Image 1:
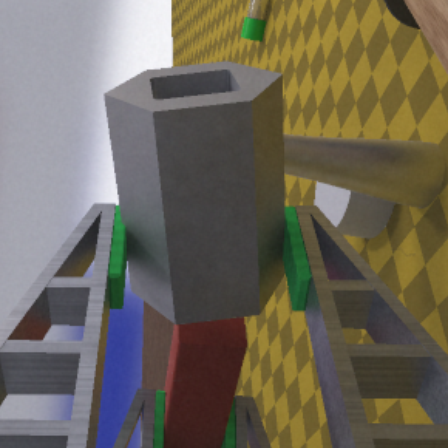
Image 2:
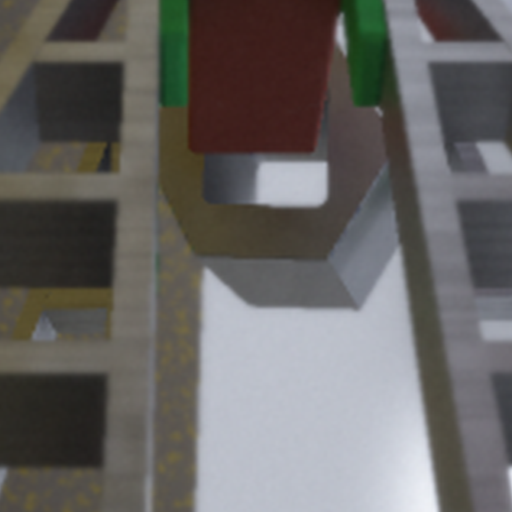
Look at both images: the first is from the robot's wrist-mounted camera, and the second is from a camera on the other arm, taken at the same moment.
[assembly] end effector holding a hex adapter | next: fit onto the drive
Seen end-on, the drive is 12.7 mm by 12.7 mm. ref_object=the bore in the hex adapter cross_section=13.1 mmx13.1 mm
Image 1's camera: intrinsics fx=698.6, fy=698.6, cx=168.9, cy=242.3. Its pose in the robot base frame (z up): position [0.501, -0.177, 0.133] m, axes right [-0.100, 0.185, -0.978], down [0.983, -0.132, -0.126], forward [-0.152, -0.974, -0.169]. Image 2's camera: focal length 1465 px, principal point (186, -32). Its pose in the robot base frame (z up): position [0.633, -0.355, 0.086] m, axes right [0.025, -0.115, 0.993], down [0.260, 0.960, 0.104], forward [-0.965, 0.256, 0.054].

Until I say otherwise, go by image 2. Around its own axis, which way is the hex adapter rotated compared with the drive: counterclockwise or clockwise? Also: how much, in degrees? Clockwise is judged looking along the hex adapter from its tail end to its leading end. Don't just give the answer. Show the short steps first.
Across its leading end, its midline runs from (144, 142) to (391, 144)
Matched to the drive, that would run from (144, 151) to (390, 134)
So it's rolled about 4° counterclockwise
Answer: 4° counterclockwise

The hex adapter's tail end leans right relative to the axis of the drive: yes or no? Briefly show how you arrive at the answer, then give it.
Leading end at (265, 143)
30 mm back along its center line: (301, 202)
If it were straight, that would be at (254, 247)
The difference has a component of 42.4 px right
At about 8.13 px/mm, that's 42.4 / 8.13 = 5.2 mm
Its tail end leans asin(5.2 / 30) = 10° that way, so its leading end points left
Answer: Yes

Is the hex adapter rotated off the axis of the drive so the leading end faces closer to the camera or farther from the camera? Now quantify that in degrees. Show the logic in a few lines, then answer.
Leading end at (265, 143)
30 mm back along its center line: (301, 202)
If it were straight, that would be at (254, 247)
The difference has a component of 46.7 px farther from the camera
At about 7.61 px/mm, that's 46.7 / 7.61 = 6.1 mm
Its tail end leans asin(6.1 / 30) = 12° that way, so its leading end points closer to the camera
Answer: 12° closer

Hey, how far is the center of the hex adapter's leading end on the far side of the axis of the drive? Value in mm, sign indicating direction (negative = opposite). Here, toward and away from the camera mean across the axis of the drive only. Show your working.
Image 2: leading end at (265, 143), drive at (250, 95)
Image 1: leading end at (209, 283), drive at (211, 320)
Let g be the gap along the axis, d the offset away from image 2's camera, and s the offset to the right in image 2
s ≈ 2.0 mm
In image 2 it looks 4.9 mm out along the axis: 0.46 g - 0.89 d + 0.01 s = 4.9
In image 1 it looks 6.4 mm out along the axis: 0.72 g + 0.67 d - 0.2 s = 6.4
Solving: g = 9.8 mm, d = -0.4 mm
Answer: -0.4
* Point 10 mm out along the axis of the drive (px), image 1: (219, 281)
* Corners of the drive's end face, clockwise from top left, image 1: (178, 295), (242, 300), (247, 348), (178, 342)
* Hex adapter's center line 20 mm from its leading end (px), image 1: (200, 180)
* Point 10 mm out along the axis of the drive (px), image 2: (247, 138)
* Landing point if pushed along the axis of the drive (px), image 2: (270, 100)
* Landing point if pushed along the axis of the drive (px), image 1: (201, 322)
